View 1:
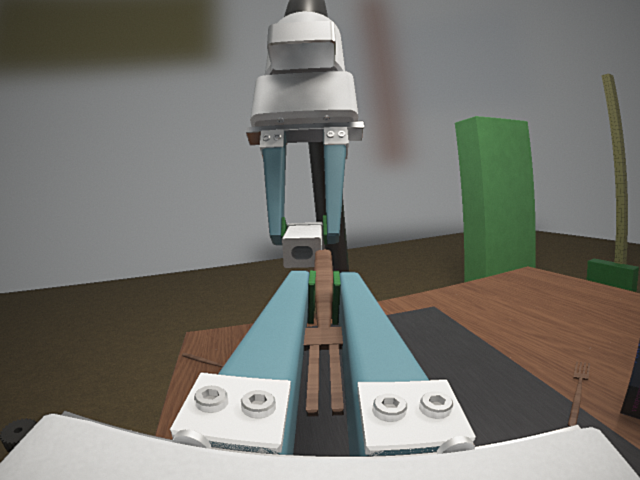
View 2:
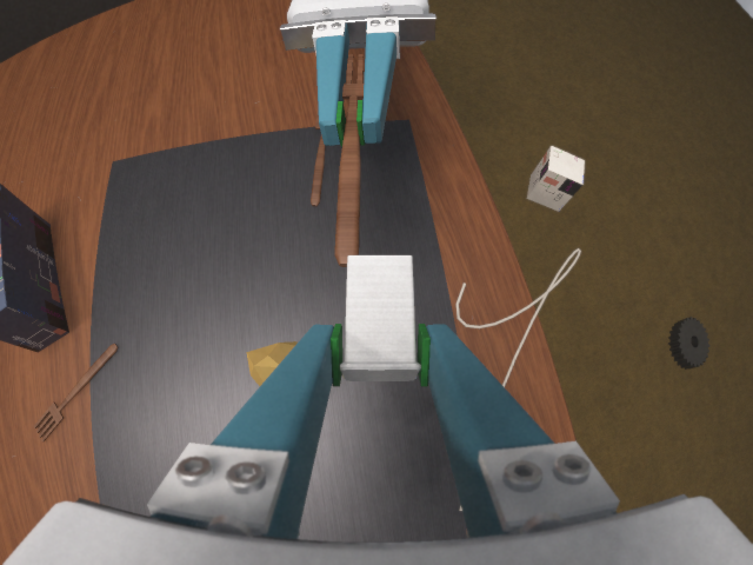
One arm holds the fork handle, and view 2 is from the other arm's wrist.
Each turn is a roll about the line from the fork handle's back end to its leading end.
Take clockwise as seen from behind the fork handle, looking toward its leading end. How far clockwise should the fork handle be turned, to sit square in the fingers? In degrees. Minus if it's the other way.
4
